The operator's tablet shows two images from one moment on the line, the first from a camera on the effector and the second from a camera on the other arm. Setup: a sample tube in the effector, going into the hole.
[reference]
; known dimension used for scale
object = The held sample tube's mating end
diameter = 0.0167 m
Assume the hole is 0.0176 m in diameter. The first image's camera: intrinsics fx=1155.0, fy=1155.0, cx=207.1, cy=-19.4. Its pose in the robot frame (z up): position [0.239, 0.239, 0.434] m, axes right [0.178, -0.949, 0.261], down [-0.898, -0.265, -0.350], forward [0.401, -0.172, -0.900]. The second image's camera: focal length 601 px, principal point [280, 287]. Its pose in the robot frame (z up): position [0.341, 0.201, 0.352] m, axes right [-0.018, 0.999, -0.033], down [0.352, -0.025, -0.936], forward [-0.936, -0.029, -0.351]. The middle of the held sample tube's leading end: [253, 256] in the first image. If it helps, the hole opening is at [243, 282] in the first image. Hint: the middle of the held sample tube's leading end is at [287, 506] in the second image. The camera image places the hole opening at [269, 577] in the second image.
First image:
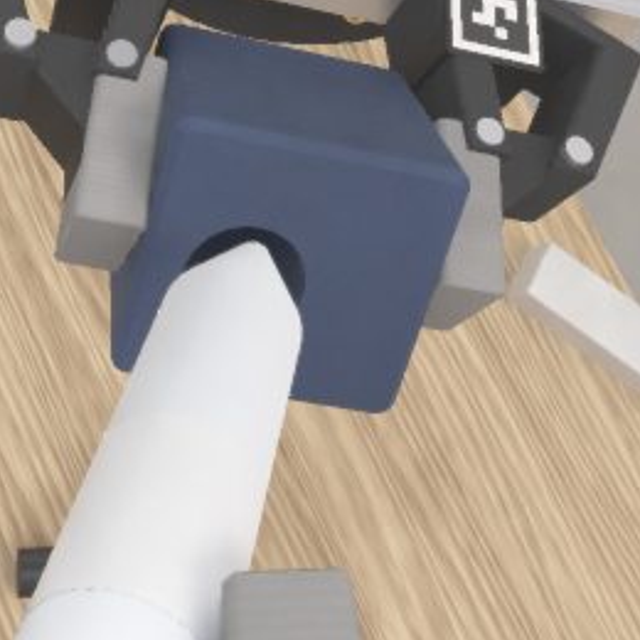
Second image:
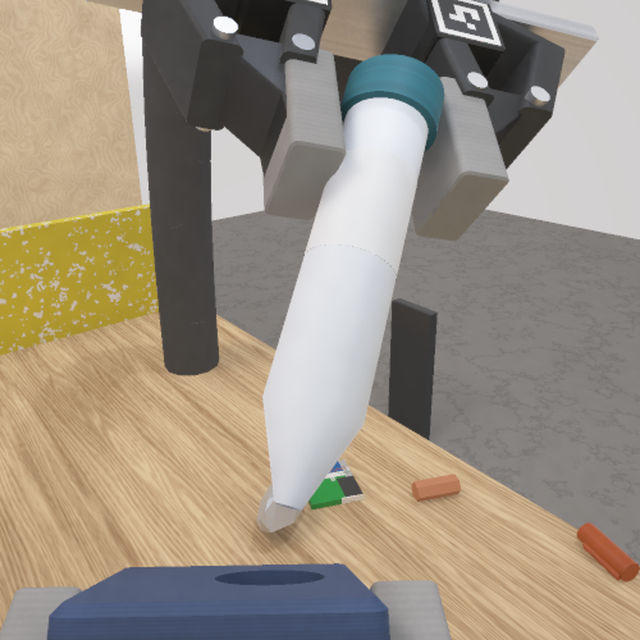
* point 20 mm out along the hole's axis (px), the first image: [262, 371]
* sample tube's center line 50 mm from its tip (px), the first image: [153, 557]
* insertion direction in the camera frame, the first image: [-0.09, -0.30, 0.95]
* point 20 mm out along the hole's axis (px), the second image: [268, 448]
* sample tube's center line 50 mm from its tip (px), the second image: [359, 228]
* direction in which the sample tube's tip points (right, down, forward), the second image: [-0.27, 0.87, -0.40]
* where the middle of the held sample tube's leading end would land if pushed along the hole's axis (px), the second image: [289, 586]
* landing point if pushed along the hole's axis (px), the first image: [243, 215]
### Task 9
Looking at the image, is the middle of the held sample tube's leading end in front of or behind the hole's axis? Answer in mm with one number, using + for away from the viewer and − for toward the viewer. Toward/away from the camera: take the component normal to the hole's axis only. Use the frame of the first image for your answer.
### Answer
-10
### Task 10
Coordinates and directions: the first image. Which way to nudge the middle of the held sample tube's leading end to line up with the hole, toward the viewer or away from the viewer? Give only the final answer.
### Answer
away
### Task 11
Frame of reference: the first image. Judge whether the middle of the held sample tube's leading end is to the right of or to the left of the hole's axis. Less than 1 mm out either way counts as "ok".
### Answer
right
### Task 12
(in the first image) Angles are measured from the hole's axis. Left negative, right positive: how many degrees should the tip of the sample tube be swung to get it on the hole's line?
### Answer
-17.3°
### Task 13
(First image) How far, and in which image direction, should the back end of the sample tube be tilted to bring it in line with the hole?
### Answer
17.3° to the right
